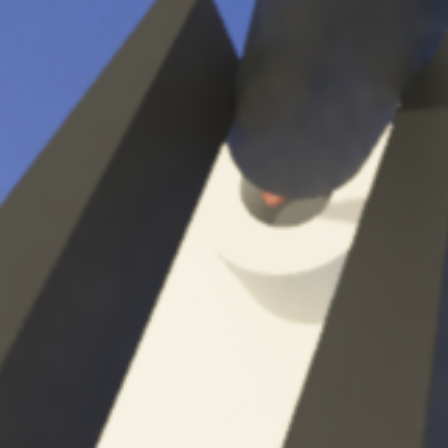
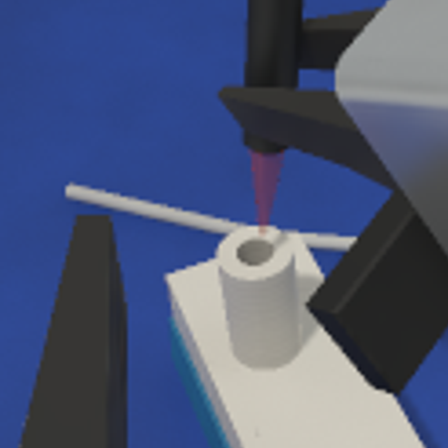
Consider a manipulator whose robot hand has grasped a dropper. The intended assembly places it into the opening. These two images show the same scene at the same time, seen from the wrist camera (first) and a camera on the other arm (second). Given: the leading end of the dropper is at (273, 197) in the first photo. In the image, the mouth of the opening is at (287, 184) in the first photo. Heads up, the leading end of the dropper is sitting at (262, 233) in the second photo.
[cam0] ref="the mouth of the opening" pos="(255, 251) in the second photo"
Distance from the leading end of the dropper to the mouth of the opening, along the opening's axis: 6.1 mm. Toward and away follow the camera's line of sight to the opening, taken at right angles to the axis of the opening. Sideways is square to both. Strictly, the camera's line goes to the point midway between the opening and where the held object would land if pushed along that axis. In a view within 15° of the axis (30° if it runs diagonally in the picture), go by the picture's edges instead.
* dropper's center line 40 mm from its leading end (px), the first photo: (341, 36)
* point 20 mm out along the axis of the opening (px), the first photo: (253, 113)
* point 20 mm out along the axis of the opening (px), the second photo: (244, 172)
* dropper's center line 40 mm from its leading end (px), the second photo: (273, 37)
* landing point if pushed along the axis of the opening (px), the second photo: (265, 257)
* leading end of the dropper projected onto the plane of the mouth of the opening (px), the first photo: (283, 214)
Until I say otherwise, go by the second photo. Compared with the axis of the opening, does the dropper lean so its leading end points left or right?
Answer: left
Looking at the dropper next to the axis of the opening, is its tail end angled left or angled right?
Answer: right
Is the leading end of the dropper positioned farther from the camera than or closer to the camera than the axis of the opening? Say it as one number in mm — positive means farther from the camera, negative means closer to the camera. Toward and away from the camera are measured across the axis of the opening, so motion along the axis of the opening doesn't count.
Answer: -2
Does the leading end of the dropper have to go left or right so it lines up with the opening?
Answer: left
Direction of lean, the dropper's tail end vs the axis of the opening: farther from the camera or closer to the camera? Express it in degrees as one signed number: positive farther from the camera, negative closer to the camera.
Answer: 8
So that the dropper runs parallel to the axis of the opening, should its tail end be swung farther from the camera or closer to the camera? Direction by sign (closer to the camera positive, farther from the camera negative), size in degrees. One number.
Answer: 8
